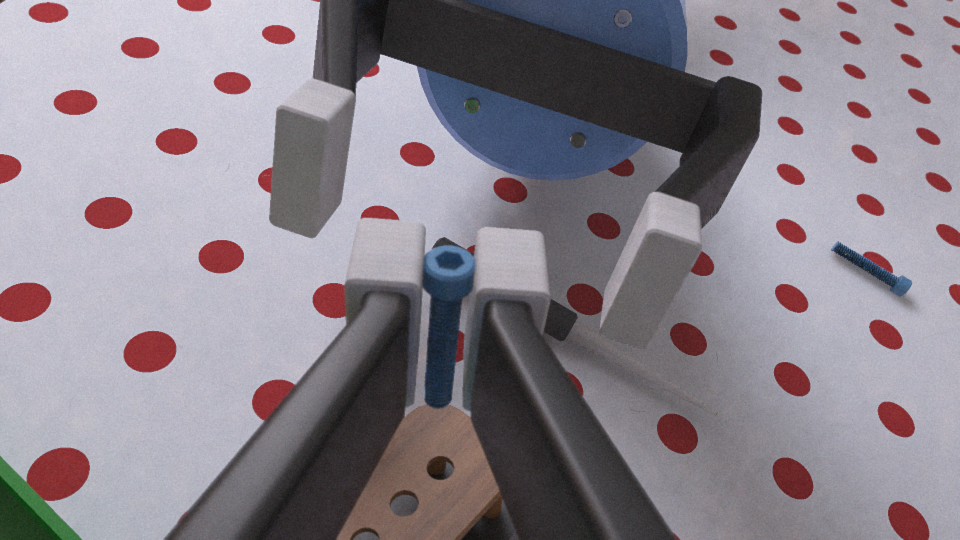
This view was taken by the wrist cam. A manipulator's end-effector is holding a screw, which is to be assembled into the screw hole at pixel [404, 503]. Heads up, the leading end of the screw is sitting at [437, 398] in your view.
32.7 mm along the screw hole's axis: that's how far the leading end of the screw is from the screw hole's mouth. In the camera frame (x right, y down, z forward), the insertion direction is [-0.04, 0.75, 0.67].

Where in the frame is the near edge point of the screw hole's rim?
[404, 516]
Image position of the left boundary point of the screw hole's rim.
[389, 504]
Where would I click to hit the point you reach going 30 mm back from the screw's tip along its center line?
[448, 269]
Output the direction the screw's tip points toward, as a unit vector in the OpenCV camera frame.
[-0.09, 0.74, 0.66]
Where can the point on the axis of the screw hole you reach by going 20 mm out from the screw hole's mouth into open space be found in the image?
[400, 445]
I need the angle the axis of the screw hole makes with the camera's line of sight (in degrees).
30°
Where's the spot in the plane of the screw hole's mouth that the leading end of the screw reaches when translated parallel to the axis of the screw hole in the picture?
[438, 498]
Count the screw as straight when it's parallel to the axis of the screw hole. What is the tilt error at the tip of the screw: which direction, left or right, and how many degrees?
Left, 3°
